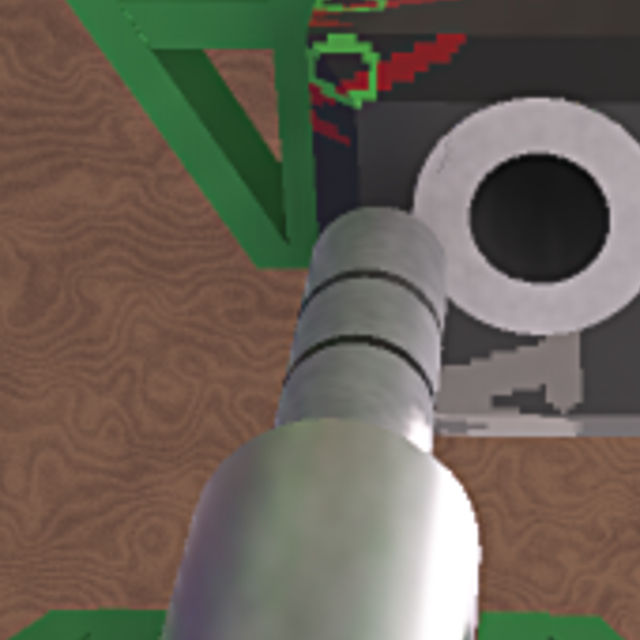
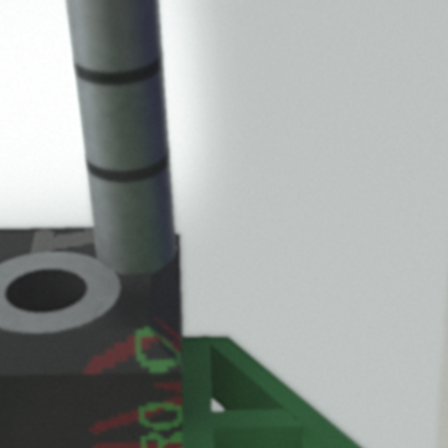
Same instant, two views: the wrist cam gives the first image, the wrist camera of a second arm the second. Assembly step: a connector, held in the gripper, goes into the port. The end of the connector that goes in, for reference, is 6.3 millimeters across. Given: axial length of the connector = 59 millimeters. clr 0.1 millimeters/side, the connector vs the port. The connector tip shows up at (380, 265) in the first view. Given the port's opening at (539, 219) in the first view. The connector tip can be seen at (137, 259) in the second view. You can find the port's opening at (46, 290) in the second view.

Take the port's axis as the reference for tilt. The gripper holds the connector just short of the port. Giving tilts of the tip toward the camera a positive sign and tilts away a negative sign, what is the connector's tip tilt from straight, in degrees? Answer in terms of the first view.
-4°
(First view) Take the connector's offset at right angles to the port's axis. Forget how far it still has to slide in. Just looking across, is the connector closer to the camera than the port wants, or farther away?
farther away
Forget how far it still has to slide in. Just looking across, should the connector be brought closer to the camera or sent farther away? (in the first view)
closer
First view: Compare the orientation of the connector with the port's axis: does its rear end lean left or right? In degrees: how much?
1° right
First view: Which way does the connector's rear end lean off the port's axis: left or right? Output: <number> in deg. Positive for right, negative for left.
1
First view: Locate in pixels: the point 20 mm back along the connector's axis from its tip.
(352, 441)
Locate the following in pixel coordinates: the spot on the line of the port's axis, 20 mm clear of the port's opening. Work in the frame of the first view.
(523, 418)
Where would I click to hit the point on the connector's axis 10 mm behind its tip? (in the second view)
(126, 147)
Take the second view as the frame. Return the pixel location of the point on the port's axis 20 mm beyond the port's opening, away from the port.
(15, 42)
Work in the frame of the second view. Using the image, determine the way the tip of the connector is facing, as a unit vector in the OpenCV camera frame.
[0.04, 0.74, 0.67]
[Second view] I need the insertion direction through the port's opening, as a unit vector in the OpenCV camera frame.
[0.02, 0.79, 0.62]
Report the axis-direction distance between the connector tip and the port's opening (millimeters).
1.6
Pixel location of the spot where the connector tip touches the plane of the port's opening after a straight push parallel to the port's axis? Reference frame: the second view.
(138, 277)
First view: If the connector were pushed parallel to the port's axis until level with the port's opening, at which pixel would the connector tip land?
(383, 251)
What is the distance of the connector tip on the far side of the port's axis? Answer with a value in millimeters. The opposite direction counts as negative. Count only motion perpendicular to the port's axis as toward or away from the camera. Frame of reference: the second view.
0.8
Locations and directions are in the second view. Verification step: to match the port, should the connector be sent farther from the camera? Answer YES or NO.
NO
